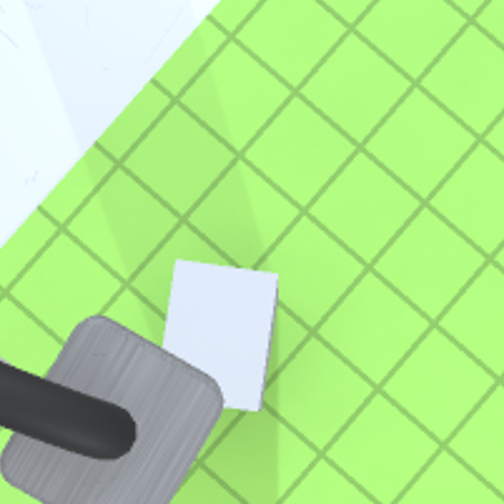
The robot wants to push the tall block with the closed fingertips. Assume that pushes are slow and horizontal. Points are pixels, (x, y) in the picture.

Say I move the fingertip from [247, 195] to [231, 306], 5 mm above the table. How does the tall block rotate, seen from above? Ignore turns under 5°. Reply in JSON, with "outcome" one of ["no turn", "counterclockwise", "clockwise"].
{"outcome": "no turn"}
